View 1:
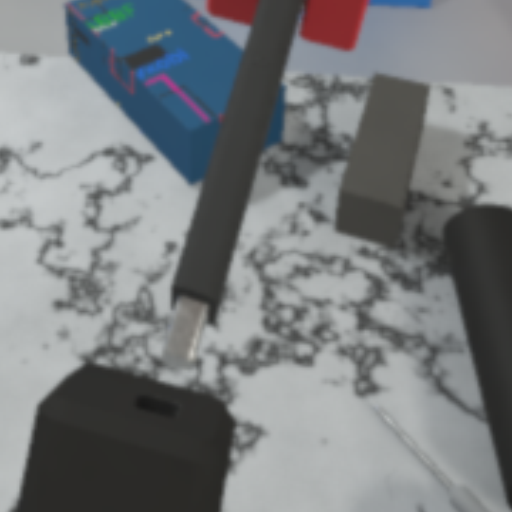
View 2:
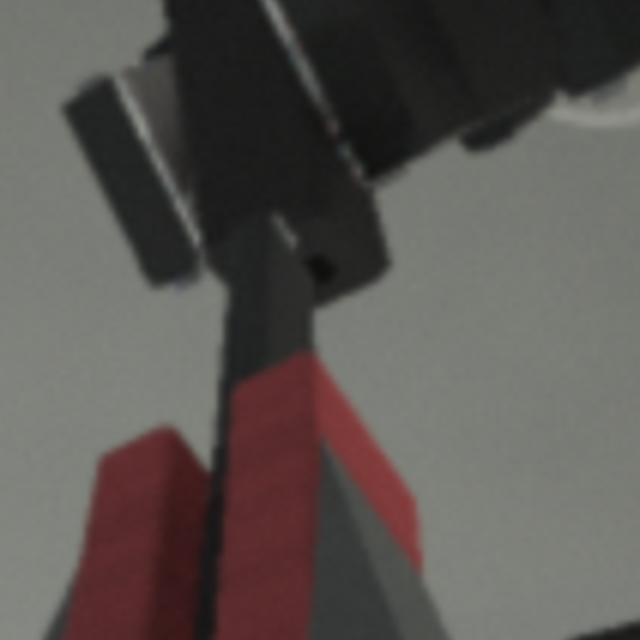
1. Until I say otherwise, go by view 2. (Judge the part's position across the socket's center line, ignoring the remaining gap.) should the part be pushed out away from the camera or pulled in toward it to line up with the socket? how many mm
pushed out away from the camera, 9.1 mm
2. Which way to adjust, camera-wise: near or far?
Far.
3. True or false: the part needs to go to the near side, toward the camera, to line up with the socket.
False
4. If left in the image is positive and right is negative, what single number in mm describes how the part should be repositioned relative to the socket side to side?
-3.4 mm
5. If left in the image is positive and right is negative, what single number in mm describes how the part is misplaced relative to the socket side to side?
+3.4 mm
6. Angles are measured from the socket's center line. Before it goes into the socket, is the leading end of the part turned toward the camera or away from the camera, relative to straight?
away
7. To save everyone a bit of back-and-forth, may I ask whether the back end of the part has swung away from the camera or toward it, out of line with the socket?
Toward
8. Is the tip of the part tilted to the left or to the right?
The tip is tilted to the right.
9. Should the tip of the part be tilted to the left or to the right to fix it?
The tip should be tilted to the left.
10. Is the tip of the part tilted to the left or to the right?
The tip is tilted to the right.
